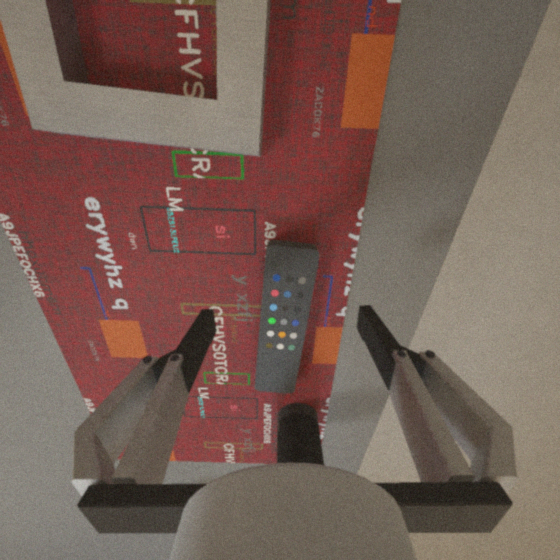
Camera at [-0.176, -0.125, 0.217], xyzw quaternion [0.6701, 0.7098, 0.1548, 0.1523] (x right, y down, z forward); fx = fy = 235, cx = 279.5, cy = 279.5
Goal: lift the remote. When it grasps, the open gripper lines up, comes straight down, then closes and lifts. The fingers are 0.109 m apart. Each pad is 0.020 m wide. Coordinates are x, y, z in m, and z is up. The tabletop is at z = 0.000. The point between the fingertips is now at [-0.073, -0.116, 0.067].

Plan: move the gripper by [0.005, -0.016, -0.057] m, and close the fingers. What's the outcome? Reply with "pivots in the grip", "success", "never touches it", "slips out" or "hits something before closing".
success
